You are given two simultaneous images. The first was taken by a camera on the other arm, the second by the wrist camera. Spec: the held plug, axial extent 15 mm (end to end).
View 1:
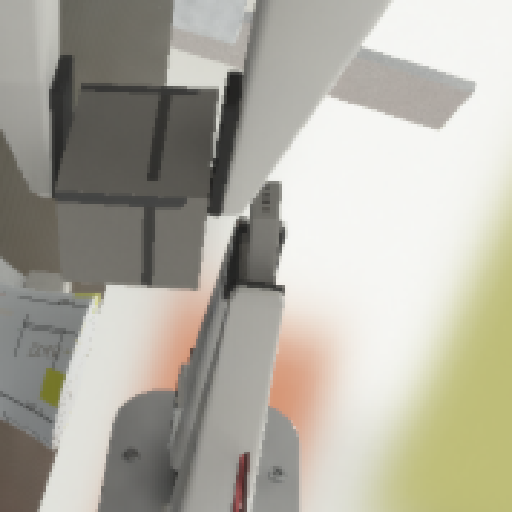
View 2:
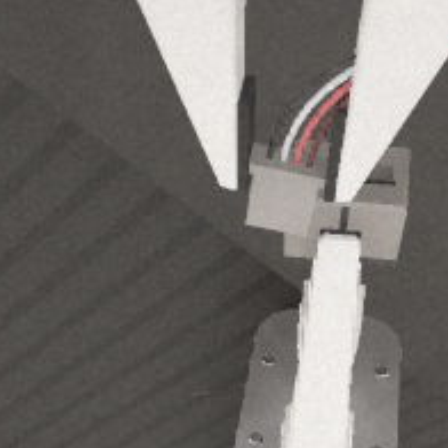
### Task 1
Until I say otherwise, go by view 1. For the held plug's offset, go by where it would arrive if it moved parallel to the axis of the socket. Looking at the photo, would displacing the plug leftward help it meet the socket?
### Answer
Yes

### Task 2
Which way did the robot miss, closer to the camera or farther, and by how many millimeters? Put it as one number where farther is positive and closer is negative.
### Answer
+17 mm

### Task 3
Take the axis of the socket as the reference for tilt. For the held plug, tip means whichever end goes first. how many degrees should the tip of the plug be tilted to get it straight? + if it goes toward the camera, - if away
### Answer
+9°

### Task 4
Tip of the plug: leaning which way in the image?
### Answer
Left

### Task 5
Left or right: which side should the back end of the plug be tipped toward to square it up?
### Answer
Left
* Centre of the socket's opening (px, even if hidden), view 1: (133, 245)
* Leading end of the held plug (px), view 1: (266, 198)
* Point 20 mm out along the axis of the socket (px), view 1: (132, 339)
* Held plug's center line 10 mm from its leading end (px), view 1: (261, 253)
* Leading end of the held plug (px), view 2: (277, 222)
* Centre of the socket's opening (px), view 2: (363, 171)
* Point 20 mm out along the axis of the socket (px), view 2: (376, 78)
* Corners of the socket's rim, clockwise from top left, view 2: (335, 161), (393, 165), (392, 181), (333, 176)
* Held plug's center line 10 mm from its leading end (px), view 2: (285, 183)
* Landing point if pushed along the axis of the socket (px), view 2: (277, 230)
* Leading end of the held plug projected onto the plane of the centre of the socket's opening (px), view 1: (268, 187)
